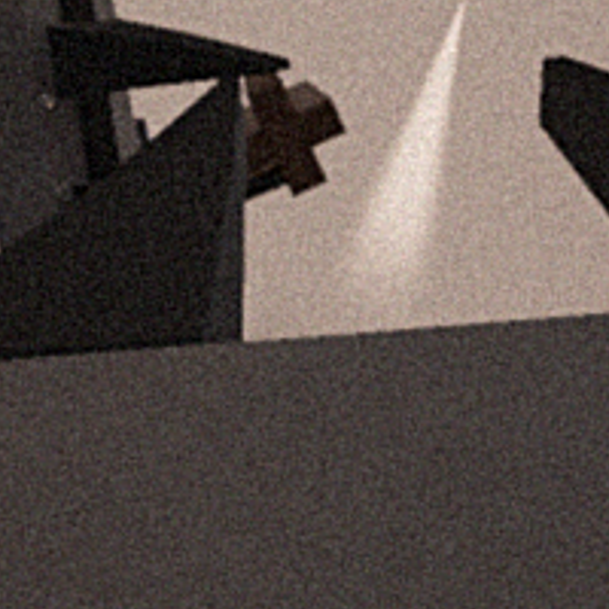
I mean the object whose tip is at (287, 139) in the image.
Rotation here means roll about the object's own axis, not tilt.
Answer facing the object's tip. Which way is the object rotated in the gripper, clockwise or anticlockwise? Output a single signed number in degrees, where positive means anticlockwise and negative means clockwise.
+15.7
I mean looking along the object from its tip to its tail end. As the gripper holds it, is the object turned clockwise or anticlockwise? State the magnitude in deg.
Anticlockwise, 15.7°
